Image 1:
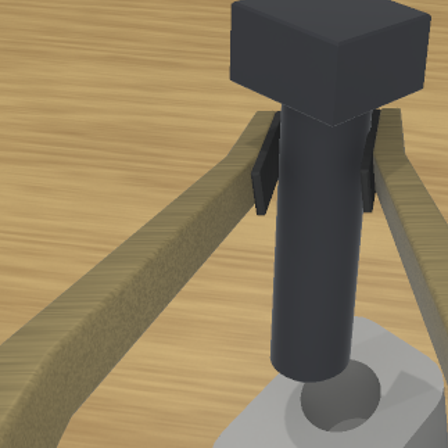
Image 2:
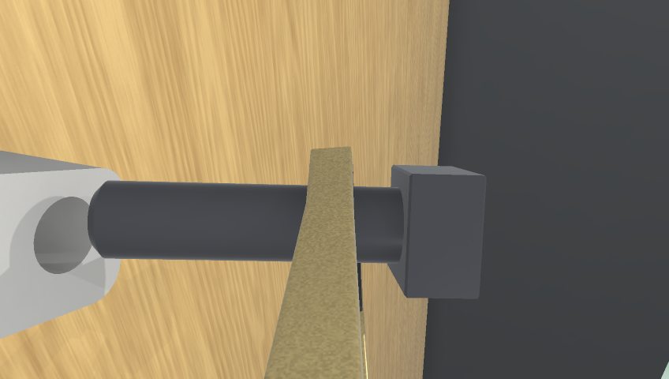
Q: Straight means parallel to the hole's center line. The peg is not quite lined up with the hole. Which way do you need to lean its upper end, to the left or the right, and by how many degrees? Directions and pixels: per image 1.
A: To the left, 14°
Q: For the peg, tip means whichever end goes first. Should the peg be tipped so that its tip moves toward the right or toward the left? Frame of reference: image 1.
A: Its tip should move toward the right.
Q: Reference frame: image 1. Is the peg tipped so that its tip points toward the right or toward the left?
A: Its tip points toward the left.
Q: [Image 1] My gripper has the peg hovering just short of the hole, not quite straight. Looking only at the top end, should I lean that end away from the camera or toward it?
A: Toward the camera.
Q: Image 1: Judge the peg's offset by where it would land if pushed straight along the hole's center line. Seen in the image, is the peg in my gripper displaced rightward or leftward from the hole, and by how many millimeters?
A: Leftward, 4.9 mm
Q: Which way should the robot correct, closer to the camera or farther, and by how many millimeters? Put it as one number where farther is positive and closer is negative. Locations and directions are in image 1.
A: -3.8 mm
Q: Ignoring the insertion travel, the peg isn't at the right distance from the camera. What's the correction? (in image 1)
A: Bring it closer to the camera.
